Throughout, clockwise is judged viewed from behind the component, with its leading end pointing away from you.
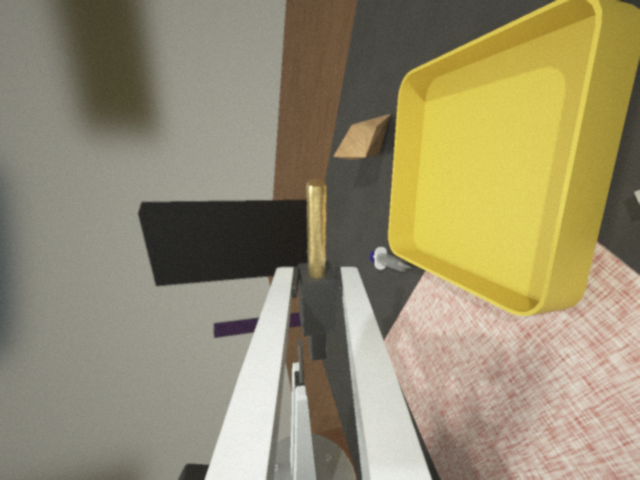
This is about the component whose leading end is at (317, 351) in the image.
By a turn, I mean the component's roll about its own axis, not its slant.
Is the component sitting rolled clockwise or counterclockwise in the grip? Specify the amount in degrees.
10° counterclockwise
